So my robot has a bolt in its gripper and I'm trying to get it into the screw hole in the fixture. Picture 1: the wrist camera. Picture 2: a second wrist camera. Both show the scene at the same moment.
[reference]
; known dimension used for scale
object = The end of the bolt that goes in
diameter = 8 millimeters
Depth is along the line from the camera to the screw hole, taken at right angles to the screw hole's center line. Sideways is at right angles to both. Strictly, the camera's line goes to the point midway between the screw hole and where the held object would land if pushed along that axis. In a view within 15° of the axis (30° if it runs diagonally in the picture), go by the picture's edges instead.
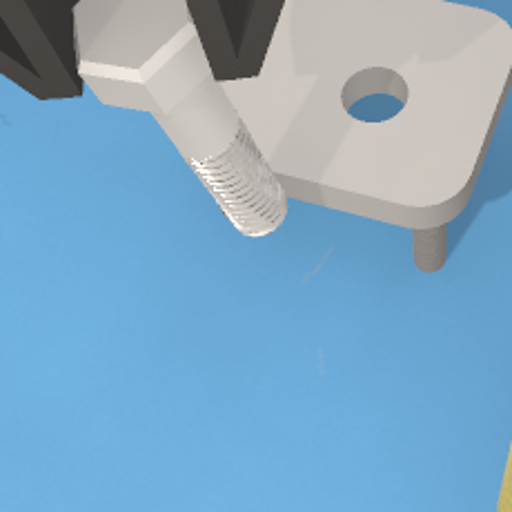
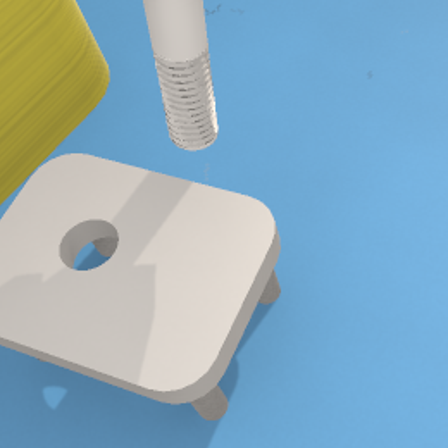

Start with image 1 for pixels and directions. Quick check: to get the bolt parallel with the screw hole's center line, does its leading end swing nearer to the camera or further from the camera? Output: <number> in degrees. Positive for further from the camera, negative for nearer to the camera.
-2.4

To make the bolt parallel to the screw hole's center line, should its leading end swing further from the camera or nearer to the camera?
Nearer

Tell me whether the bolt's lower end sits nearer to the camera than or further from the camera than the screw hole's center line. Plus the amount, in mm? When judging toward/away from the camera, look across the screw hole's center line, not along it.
16.2 mm nearer

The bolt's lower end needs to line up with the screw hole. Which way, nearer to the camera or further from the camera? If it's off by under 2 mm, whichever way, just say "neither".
Further

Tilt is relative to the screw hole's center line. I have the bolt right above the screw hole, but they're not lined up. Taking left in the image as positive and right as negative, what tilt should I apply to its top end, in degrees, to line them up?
-9.1°
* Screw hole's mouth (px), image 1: [374, 94]
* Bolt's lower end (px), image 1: [260, 210]
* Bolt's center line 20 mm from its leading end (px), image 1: [197, 115]
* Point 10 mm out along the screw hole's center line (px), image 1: [369, 38]
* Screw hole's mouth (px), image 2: [88, 244]
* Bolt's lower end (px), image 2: [194, 134]
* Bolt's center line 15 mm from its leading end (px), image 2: [182, 58]
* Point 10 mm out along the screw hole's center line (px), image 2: [60, 206]
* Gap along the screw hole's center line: 2.2 mm
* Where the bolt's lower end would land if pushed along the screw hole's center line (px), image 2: [197, 143]
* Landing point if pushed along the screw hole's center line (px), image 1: [263, 220]
